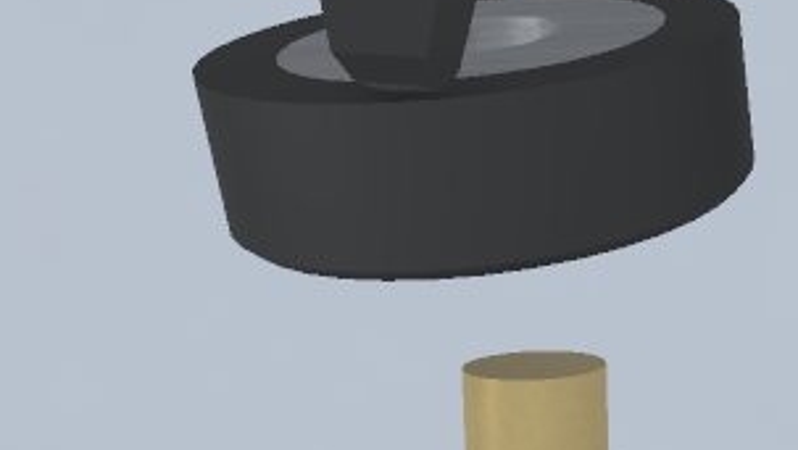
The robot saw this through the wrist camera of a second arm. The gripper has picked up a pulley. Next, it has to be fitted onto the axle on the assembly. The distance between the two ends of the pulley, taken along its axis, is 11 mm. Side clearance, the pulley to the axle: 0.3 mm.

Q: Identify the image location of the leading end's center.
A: [502, 192]
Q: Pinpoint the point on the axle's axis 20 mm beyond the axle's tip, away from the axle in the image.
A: [525, 76]
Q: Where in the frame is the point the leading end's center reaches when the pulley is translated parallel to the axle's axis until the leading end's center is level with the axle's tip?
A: [509, 380]
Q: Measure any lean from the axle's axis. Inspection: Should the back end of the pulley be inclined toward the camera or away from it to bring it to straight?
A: The back end should be inclined 11° away from the camera.
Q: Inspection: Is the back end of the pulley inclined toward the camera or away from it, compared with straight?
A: The back end is inclined 11° toward the camera.
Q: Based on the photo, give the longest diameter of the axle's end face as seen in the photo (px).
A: 144
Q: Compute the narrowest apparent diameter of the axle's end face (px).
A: 29
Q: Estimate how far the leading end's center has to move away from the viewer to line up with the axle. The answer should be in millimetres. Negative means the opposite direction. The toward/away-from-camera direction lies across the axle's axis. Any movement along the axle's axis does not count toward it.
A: 4.5
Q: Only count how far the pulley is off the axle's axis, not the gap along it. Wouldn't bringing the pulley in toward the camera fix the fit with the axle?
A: No
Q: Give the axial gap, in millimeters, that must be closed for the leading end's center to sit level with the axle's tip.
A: 12.6 mm
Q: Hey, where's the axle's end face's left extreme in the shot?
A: [461, 368]
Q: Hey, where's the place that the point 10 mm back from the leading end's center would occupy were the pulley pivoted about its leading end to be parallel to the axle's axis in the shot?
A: [497, 38]
